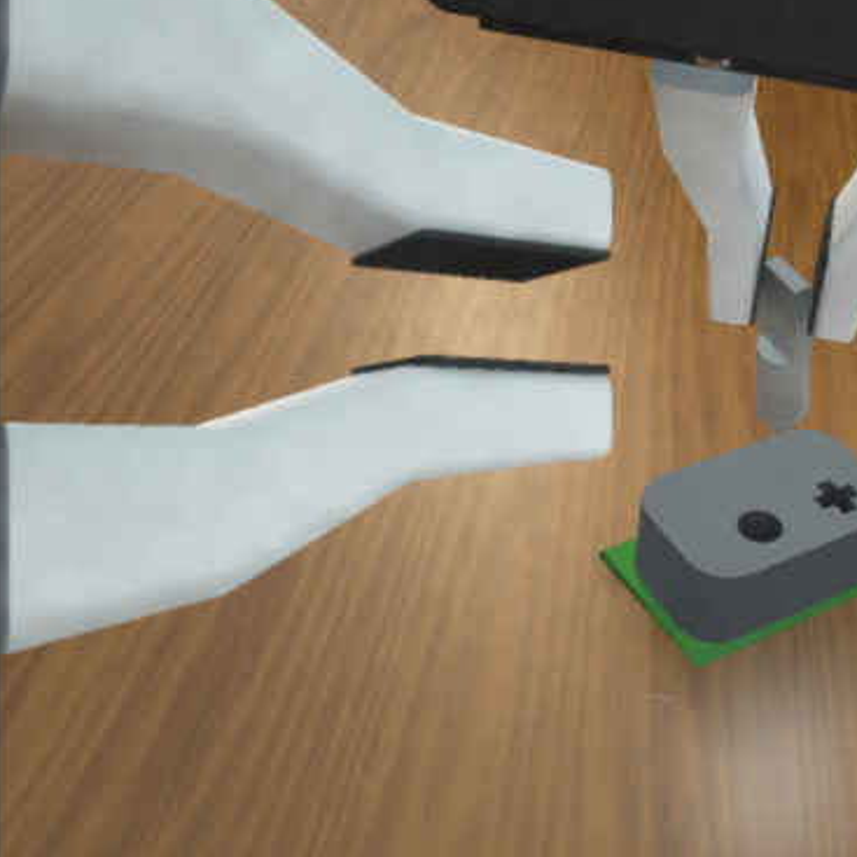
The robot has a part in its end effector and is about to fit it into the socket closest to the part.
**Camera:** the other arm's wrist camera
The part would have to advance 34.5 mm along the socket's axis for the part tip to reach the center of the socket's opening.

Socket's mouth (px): (760, 526)
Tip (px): (781, 420)
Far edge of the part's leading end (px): (783, 408)
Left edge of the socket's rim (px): (737, 521)
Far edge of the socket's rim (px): (763, 510)
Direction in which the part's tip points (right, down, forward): [0.02, 0.58, 0.81]
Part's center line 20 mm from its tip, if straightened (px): (797, 339)
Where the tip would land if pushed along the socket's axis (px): (756, 541)
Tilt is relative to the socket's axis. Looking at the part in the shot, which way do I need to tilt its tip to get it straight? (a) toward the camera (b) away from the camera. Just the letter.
a
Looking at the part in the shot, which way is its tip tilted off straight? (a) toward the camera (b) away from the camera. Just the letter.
b
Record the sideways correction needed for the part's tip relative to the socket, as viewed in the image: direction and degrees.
Left, 6°
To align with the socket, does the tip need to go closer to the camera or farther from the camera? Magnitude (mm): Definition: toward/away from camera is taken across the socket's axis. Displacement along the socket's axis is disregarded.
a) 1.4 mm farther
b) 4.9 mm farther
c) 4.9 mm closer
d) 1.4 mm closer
b
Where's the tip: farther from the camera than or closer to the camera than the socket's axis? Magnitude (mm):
4.9 mm closer
